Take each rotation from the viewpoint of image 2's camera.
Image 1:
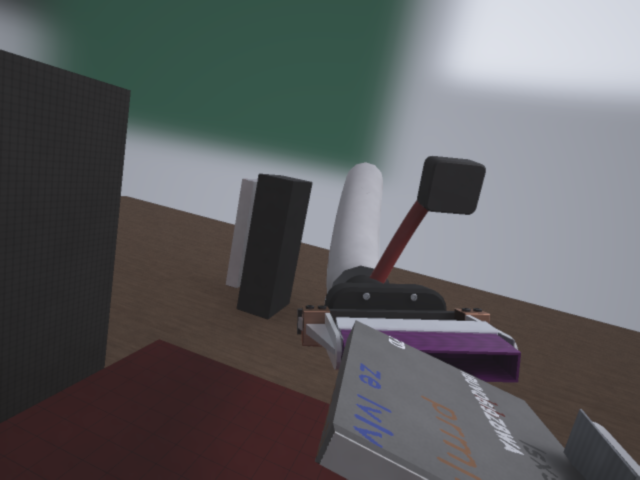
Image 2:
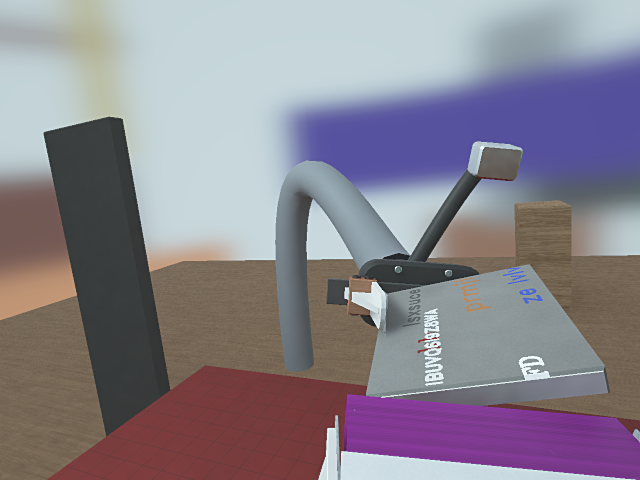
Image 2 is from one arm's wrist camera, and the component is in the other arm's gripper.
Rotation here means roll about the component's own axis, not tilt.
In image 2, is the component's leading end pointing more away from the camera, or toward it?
toward
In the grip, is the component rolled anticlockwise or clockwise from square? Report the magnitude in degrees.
anticlockwise, 22°
